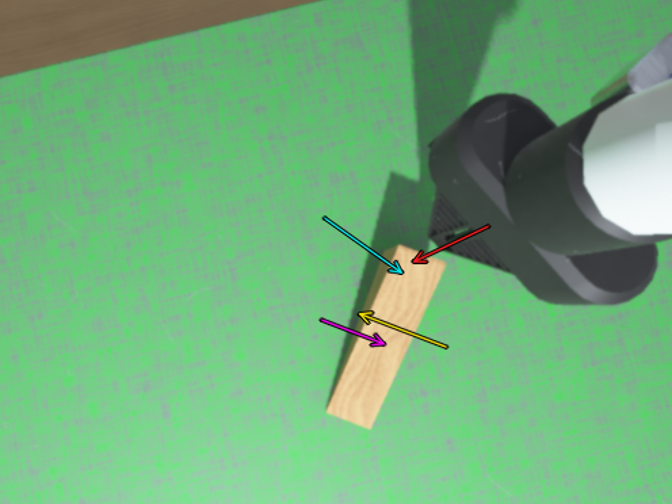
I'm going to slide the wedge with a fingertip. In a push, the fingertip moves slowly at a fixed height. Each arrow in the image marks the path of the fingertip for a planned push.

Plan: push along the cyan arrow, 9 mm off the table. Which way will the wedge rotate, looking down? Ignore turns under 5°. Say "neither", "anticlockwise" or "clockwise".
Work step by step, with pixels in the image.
The push goes from (324, 218) to (401, 272).
In the image, it goes mostly right.
The center of mass is at (389, 315).
The push's line passes above the center of mass.
Pushing right, above the center of mass, turns it clockwise.
Answer: clockwise
